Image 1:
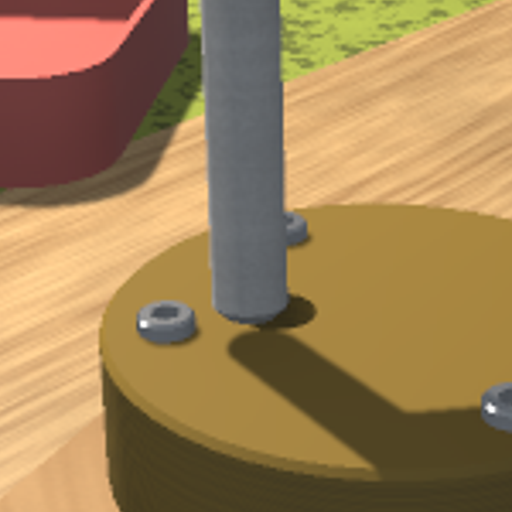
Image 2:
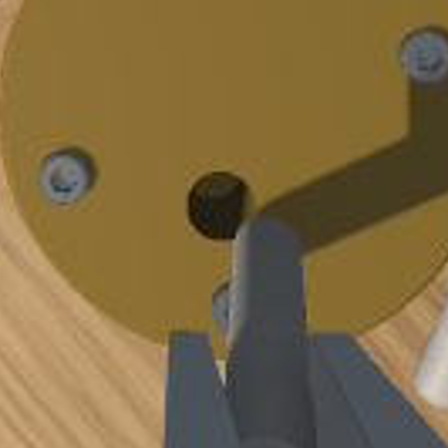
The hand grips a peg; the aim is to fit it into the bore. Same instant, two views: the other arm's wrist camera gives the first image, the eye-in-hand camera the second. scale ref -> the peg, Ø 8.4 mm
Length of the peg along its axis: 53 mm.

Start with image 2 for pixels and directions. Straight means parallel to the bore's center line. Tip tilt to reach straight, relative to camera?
2° toward the camera.
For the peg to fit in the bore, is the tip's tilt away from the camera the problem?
Yes
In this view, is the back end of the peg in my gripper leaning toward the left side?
Yes
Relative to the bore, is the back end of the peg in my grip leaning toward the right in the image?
No
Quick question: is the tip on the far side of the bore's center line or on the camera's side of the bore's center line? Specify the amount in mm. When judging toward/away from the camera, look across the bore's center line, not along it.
far side, 5 mm
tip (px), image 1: (250, 314)
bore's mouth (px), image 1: (277, 311)
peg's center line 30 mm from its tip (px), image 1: (241, 48)
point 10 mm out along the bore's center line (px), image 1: (276, 232)
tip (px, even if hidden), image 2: (267, 245)
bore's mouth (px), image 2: (221, 206)
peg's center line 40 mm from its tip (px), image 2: (268, 414)
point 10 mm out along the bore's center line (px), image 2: (228, 236)
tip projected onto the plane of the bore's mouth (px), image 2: (264, 236)
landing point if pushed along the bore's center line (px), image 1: (250, 336)
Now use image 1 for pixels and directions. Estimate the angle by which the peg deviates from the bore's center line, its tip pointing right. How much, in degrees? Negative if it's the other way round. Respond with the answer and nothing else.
1
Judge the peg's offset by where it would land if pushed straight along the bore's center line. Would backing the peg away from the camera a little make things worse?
No
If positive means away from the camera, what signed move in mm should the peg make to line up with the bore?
+6 mm
